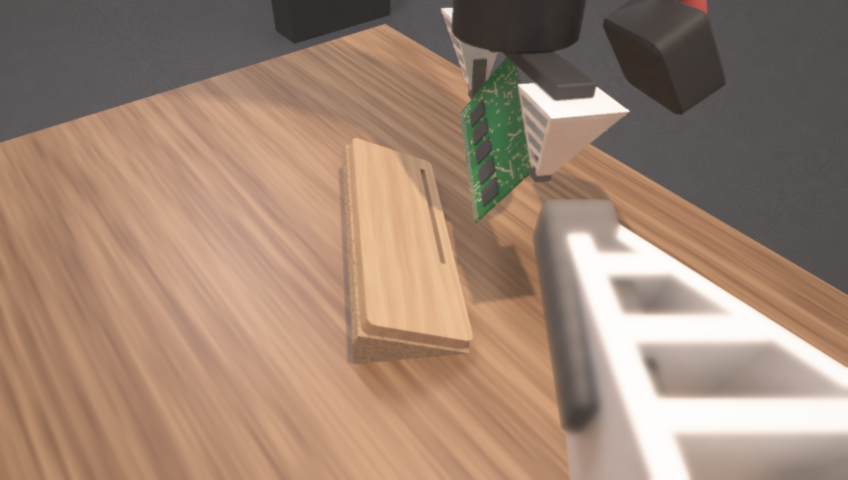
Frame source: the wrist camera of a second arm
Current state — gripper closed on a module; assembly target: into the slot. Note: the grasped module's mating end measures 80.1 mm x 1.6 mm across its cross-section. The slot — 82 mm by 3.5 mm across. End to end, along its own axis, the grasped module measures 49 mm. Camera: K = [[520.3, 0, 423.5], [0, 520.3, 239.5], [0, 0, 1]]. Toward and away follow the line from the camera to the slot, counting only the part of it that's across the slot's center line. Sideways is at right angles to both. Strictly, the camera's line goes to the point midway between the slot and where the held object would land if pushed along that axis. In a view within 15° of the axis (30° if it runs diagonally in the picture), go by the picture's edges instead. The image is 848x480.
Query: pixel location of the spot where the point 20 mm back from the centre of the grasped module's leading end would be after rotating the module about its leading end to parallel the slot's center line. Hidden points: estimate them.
(486, 136)

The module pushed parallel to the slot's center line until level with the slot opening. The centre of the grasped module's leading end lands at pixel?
(434, 212)

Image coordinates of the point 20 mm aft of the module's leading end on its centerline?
(488, 141)

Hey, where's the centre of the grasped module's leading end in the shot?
(467, 164)

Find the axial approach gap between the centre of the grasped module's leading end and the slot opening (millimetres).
39.0 mm

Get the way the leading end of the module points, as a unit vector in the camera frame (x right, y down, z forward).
[-0.50, 0.50, 0.70]

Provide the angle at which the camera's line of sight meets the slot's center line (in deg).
56 degrees

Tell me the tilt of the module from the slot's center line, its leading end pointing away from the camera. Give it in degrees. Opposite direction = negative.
8
